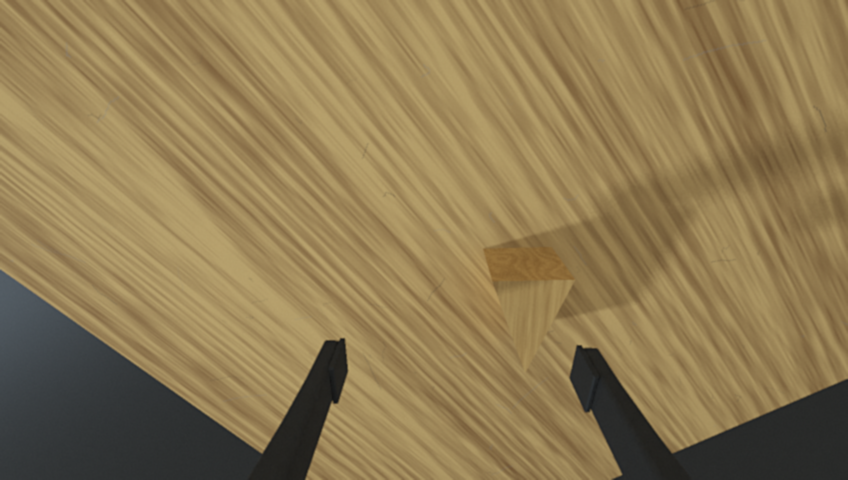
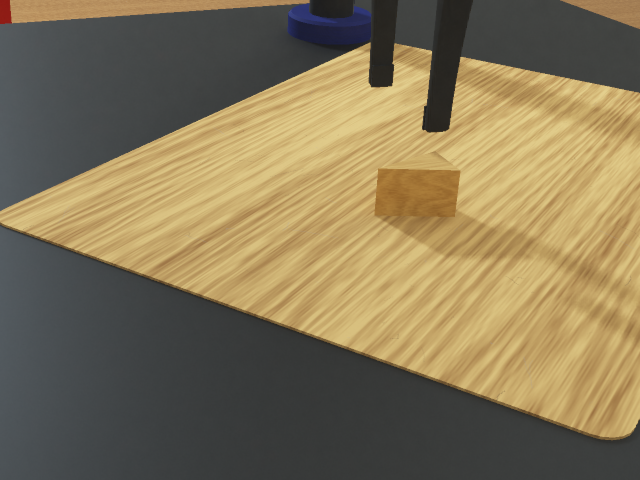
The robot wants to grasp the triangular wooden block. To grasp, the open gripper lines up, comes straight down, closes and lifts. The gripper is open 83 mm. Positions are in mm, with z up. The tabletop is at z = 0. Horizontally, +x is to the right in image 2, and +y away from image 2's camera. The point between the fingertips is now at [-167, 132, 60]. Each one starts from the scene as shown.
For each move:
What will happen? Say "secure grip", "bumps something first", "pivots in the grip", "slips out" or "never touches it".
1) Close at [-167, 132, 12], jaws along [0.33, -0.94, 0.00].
bumps something first
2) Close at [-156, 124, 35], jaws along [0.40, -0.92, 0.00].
never touches it
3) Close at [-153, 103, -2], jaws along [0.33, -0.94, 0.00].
bumps something first
